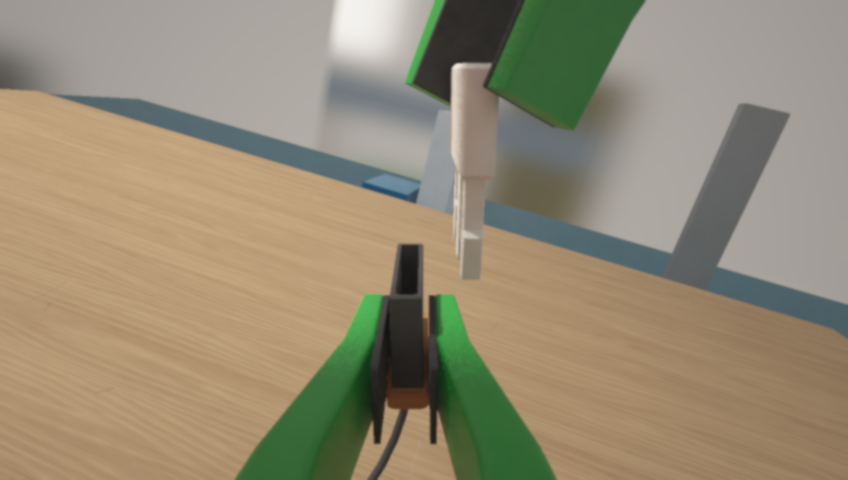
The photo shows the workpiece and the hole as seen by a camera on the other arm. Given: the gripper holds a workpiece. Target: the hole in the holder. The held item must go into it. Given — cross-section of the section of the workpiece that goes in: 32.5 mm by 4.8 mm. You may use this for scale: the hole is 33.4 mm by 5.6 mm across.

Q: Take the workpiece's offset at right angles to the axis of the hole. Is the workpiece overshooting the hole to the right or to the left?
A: right

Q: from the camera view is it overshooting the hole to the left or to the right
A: to the right

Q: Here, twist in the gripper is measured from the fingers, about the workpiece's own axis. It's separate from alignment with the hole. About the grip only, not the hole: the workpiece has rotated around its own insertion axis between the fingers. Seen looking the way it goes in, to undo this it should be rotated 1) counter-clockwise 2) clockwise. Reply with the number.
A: 1
